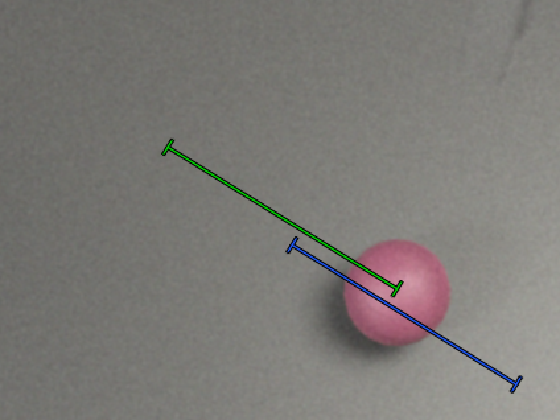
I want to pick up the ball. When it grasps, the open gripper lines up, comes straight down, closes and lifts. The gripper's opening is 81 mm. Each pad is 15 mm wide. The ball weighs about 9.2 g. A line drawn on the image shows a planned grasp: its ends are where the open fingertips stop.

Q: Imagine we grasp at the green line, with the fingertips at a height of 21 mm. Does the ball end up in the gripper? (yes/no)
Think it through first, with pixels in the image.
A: Open fingertips: (167, 147) and (397, 288)
Way in: a finger hits the ball at (403, 279).
Answer: no
